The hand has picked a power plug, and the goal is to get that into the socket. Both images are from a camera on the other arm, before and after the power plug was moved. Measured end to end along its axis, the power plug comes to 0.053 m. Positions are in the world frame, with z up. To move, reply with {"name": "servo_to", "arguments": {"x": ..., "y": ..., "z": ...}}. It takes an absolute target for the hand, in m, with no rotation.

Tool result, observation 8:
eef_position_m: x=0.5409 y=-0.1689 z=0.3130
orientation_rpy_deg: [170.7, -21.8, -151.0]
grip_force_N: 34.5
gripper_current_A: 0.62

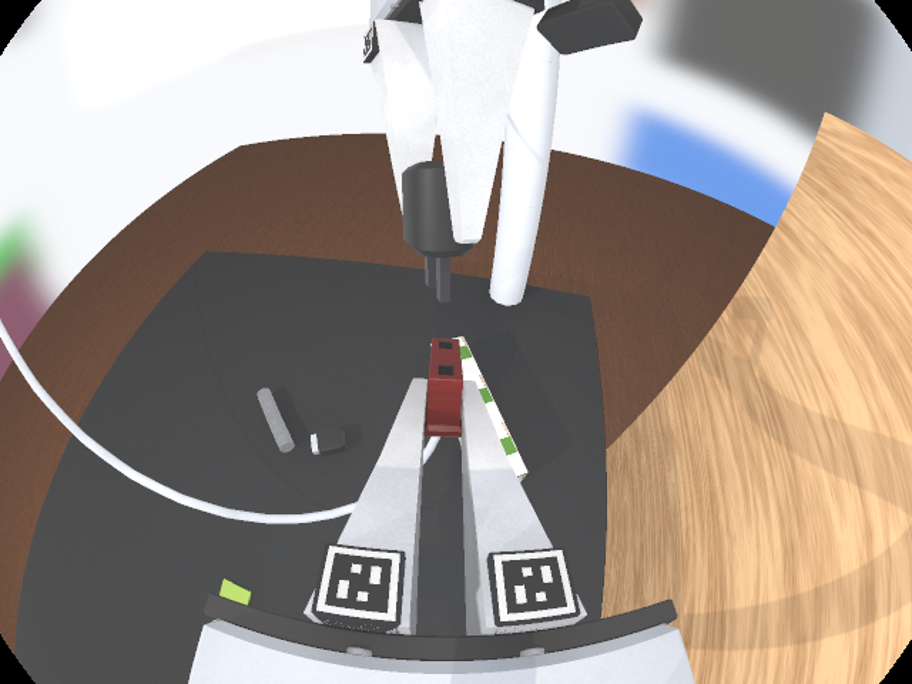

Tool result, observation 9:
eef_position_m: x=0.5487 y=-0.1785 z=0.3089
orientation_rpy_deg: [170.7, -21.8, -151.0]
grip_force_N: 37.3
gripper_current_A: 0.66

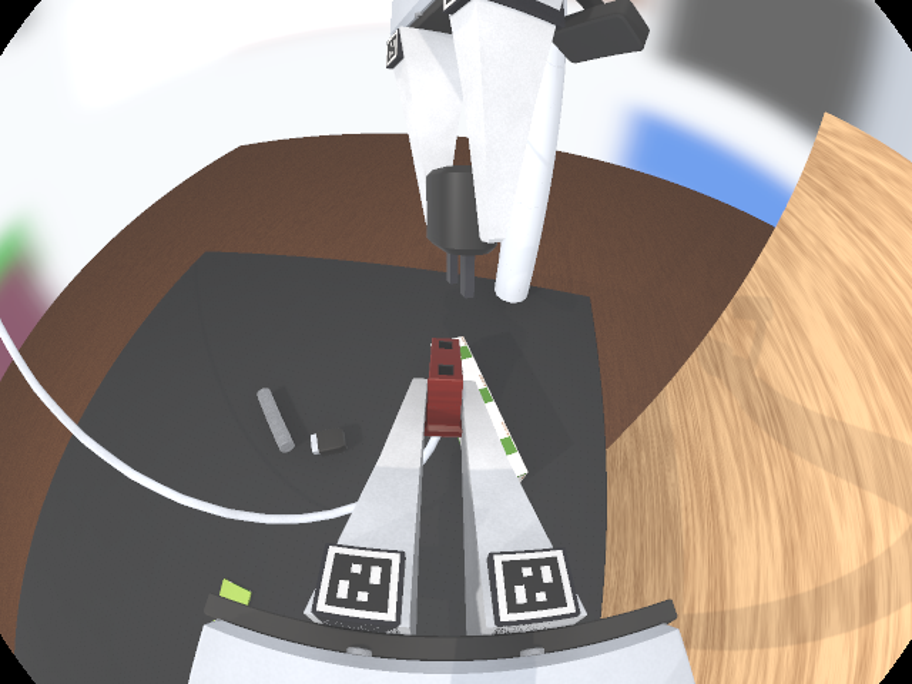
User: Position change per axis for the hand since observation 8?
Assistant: x=0.0078 y=-0.0096 z=-0.0041

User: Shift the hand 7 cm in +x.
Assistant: {"name": "servo_to", "arguments": {"x": 0.6187, "y": -0.1785, "z": 0.3089}}
